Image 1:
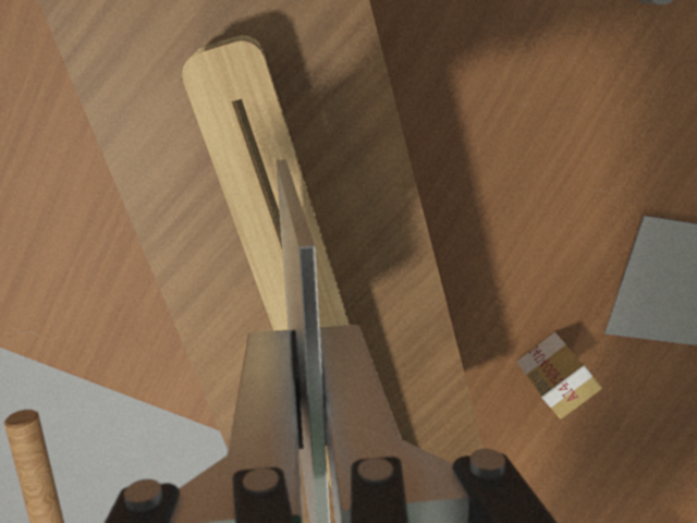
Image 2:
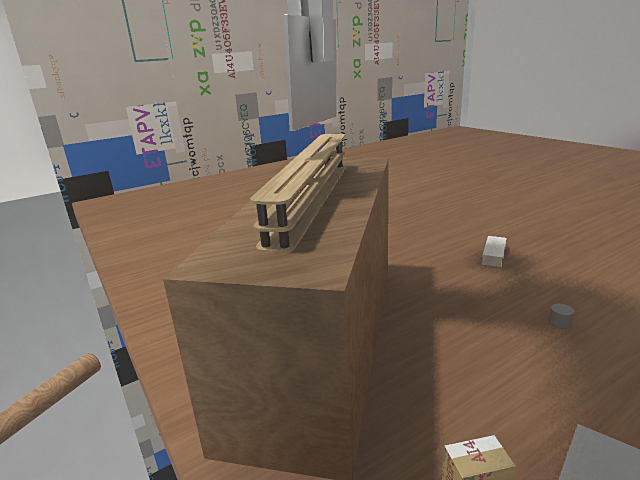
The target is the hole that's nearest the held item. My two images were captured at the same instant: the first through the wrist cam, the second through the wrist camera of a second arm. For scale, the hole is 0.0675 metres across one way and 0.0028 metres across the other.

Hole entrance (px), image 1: (277, 221)
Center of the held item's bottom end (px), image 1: (289, 291)
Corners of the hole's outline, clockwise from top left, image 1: (231, 102), (241, 98), (318, 326), (309, 329)
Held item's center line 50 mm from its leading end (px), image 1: (308, 389)
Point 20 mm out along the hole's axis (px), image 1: (279, 246)
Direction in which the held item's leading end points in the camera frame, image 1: [-0.15, -0.33, 0.93]
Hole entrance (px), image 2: (322, 146)
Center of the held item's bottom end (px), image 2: (315, 123)
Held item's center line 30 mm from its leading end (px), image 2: (313, 77)
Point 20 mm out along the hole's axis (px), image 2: (321, 118)
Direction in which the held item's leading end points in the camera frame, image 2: [0.02, 0.91, 0.40]
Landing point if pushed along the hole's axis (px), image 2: (316, 149)
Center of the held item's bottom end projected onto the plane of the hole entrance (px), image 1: (287, 265)
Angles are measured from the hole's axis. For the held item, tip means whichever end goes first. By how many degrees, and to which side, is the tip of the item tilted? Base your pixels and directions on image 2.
1.9° to the left
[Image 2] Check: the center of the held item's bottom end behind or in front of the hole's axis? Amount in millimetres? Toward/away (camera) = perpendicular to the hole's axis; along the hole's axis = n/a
In front, 12.0 mm
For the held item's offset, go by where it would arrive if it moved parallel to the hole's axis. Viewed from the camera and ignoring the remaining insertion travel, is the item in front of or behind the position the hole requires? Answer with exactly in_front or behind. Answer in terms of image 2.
in_front
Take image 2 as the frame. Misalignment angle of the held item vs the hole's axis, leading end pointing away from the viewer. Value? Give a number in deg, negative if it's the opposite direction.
-0.1
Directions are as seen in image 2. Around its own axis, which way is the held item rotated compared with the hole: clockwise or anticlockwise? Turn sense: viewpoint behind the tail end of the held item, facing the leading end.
Clockwise
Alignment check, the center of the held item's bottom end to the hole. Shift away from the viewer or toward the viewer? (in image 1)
Toward
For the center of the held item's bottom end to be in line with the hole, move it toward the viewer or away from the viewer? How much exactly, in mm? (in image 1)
Toward, 12.7 mm
